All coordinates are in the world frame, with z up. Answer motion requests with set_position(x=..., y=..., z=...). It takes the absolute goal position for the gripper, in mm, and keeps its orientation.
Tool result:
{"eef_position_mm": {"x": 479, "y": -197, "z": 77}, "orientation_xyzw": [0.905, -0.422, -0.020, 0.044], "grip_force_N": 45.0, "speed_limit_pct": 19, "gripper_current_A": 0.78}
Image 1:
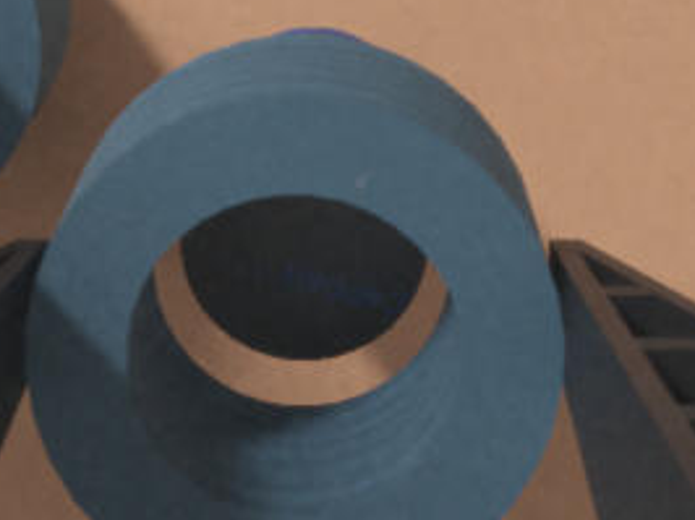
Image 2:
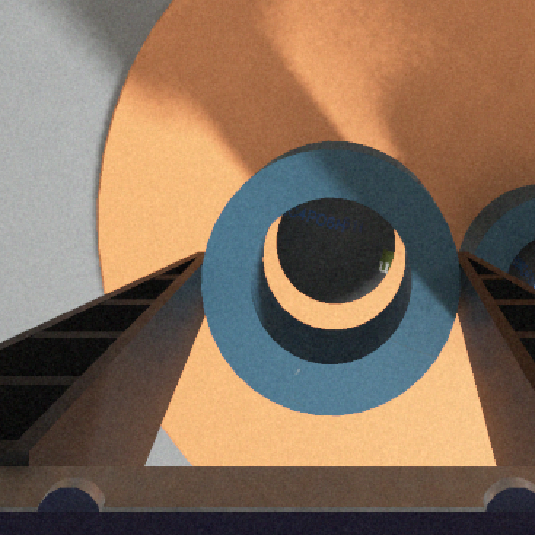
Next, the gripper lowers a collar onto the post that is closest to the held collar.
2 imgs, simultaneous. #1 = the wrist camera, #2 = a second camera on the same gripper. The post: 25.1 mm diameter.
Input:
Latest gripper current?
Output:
0.78 A
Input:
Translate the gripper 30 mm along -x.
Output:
set_position(x=449, y=-197, z=77)
